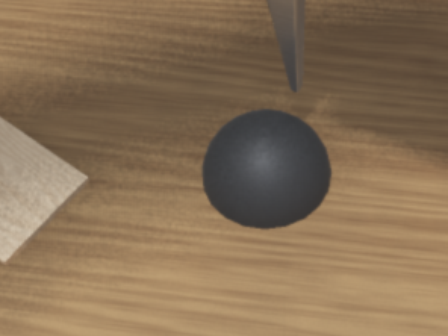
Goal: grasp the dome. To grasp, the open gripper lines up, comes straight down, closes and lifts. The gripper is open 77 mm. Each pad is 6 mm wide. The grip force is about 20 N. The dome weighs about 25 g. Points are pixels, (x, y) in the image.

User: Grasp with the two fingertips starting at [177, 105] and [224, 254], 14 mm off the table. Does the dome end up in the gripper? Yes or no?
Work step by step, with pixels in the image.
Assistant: Way in: clear.
Between the pads: nothing. They close 2 mm to the side of it.
Answer: No
